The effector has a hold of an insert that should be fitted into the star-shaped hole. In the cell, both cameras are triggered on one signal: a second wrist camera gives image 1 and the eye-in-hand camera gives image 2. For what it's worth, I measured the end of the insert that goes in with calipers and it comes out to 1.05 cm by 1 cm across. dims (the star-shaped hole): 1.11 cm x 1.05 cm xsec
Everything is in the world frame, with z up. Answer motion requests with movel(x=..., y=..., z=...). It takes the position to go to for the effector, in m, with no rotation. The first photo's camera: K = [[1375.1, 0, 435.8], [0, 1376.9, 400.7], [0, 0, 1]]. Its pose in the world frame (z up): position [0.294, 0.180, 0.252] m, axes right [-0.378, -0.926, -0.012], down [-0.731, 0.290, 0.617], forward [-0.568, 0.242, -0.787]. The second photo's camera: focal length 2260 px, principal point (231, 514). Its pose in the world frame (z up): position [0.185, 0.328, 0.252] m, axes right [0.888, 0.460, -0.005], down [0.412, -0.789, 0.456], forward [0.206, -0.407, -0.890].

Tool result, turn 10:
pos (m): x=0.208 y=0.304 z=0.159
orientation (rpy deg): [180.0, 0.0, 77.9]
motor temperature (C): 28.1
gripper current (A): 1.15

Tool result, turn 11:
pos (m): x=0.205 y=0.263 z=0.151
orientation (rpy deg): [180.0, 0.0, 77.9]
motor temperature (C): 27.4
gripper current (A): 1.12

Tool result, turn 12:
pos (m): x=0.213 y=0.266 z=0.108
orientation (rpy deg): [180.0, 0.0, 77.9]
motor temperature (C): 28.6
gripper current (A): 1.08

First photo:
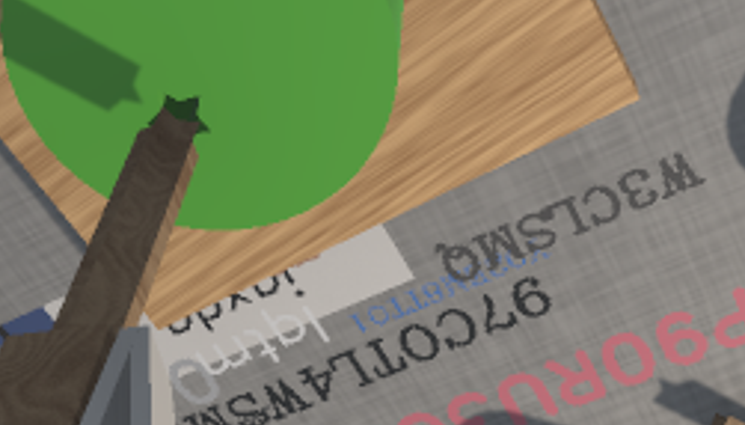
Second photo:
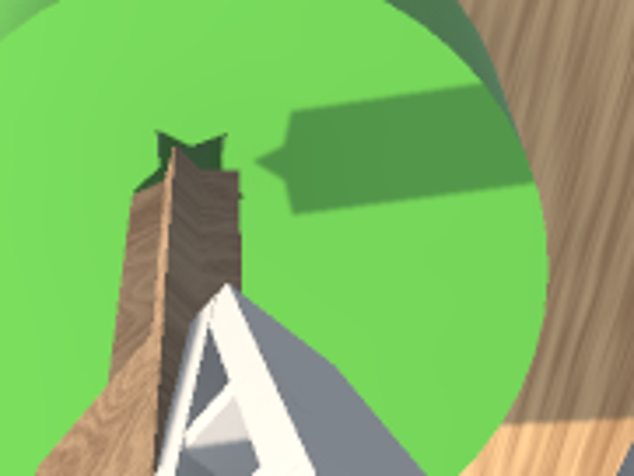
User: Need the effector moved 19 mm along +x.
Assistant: movel(x=0.232, y=0.266, z=0.108)
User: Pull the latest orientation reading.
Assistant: [180.0, 0.0, 77.9]
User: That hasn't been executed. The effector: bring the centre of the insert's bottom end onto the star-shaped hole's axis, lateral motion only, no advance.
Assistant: movel(x=0.213, y=0.266, z=0.108)
